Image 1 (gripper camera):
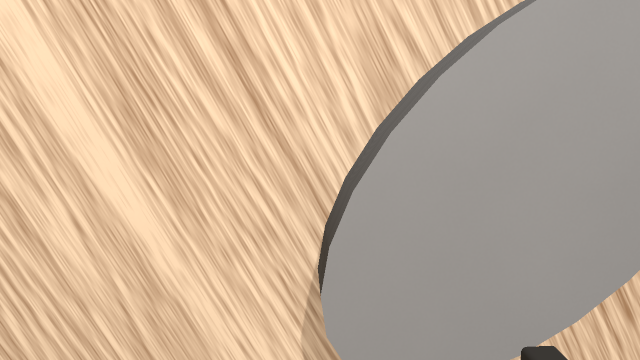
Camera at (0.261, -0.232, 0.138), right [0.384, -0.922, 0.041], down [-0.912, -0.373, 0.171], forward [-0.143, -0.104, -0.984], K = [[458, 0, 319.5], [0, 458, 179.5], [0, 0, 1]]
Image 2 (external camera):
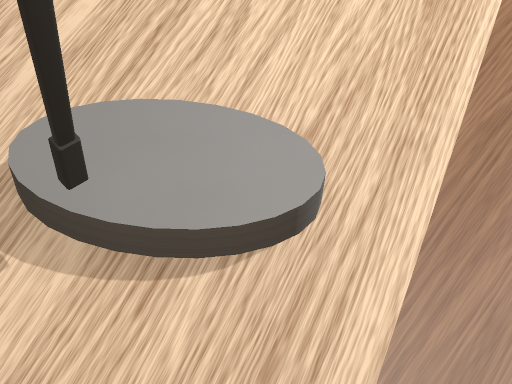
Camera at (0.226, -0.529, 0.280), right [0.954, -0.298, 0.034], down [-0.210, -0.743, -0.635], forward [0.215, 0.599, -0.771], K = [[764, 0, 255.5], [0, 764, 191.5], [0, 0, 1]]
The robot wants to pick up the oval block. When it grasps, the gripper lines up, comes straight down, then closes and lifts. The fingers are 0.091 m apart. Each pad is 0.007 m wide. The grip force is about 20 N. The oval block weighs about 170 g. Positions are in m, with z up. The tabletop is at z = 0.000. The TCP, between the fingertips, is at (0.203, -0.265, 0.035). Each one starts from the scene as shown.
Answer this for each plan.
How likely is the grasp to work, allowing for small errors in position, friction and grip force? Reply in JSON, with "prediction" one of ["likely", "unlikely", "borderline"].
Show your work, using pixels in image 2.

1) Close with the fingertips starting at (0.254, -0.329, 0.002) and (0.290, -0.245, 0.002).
Open fingertips: (159, 242) and (191, 101)
Their height above the table: 0.002 m
Way in: a finger hits the oval block at (145, 219).
Answer: {"prediction": "unlikely"}

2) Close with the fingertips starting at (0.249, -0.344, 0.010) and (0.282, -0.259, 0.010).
Open fingertips: (155, 261) and (181, 111)
Their height above the table: 0.010 m
Way in: clear.
The fingers overlap it by 0.011 m from their tips.
Width at the pads: 0.077 m
Once gripped, the pads press on it head-on.
Weight: about 170 g
Center of mass: (167, 174), 0.001 m horizontally from the middle of where it's gripped
The pads can hold that.
Answer: {"prediction": "likely"}

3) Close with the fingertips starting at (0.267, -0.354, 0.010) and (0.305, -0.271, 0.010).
Open fingertips: (202, 270) and (234, 118)
Their height above the table: 0.010 m
Way in: clear.
The fingers overlap it by 0.011 m from their tips.
Width at the pads: 0.073 m
Once gripped, the pads press on it about 15° from head-on.
Weight: about 170 g
Center of mass: (167, 174), 0.025 m horizontally from the middle of where it's gripped
The pads can hold that.
Answer: {"prediction": "likely"}

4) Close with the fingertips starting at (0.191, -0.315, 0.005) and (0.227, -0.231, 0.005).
Open fingertips: (11, 245) and (65, 101)
Their height above the table: 0.005 m
Way in: clear.
The fingers overlap it by 0.016 m from their tips.
They meet a corner or a slope.
That's too steep for friction to hold.
Answer: {"prediction": "unlikely"}

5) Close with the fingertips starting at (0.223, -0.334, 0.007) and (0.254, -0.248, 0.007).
Open fingertips: (91, 260) and (122, 110)
Their height above the table: 0.007 m
Way in: clear.
The fingers overlap it by 0.014 m from their tips.
Width at the pads: 0.072 m
Once gripped, the pads press on it about 15° from head-on.
Weight: about 170 g
Center of mass: (167, 174), 0.028 m horizontally from the middle of where it's gripped
The pads can hold that.
Answer: {"prediction": "likely"}
